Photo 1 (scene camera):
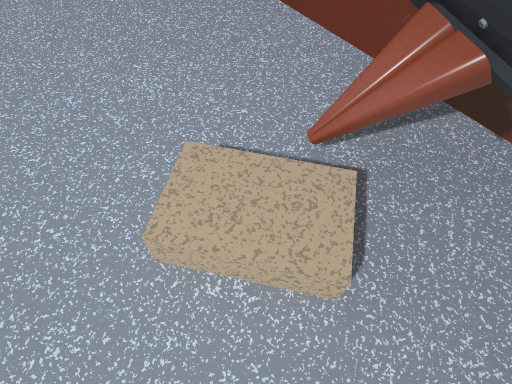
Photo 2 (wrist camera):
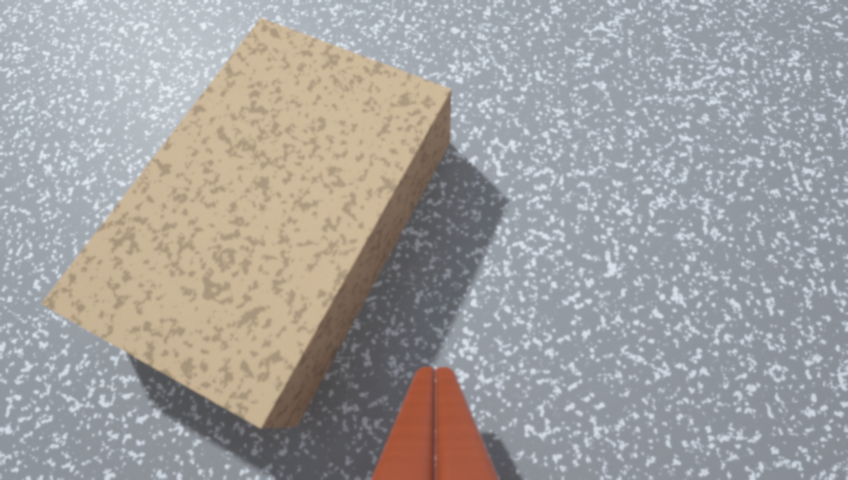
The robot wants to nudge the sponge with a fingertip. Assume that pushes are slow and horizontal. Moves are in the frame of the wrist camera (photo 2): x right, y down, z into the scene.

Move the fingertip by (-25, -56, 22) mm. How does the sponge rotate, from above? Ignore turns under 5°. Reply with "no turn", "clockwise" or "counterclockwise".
counterclockwise
